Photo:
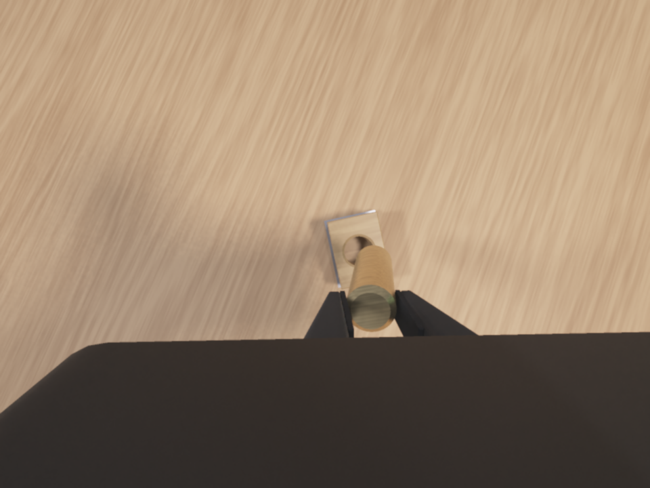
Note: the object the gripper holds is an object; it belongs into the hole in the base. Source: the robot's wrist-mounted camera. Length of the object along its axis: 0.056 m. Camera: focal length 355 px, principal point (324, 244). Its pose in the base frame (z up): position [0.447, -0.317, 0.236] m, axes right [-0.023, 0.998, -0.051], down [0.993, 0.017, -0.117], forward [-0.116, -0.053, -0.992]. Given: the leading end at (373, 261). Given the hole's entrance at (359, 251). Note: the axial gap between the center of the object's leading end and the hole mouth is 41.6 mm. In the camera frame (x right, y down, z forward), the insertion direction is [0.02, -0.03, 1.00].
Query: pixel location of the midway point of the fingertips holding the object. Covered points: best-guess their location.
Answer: (369, 304)

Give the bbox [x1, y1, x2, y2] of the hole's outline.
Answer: [344, 236, 374, 266]

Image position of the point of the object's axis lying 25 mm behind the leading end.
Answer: (372, 279)

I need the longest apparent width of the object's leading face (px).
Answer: 27

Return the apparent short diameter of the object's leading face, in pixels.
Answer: 26

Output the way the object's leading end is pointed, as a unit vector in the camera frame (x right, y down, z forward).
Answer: [0.15, -0.24, 0.96]

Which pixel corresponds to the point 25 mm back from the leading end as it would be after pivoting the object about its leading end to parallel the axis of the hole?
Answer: (380, 266)

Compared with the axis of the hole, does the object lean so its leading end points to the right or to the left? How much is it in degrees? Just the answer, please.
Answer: 8° right

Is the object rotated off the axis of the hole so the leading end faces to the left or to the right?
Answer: right

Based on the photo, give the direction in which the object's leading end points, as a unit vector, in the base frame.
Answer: [-0.35, 0.10, -0.93]

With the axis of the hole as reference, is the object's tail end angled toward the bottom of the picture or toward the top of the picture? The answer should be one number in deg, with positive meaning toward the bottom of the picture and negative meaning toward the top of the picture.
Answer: +12

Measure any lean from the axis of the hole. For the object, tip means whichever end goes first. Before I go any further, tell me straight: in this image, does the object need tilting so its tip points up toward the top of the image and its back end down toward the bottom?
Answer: No

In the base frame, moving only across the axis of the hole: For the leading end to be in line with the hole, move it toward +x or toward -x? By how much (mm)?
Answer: 2.7 mm -x

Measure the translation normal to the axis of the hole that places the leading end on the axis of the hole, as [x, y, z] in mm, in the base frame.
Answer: [-2.7, -3.7, 0.5]

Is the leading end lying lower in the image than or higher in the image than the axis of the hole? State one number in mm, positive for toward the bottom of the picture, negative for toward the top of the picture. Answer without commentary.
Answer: +2.9

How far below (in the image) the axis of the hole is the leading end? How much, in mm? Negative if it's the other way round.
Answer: +2.9

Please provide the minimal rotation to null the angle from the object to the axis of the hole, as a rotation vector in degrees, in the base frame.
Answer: [-7, -13, 1]

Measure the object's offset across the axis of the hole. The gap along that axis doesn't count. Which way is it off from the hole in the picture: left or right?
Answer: Right

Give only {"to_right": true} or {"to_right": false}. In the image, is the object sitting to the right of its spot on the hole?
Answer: {"to_right": true}
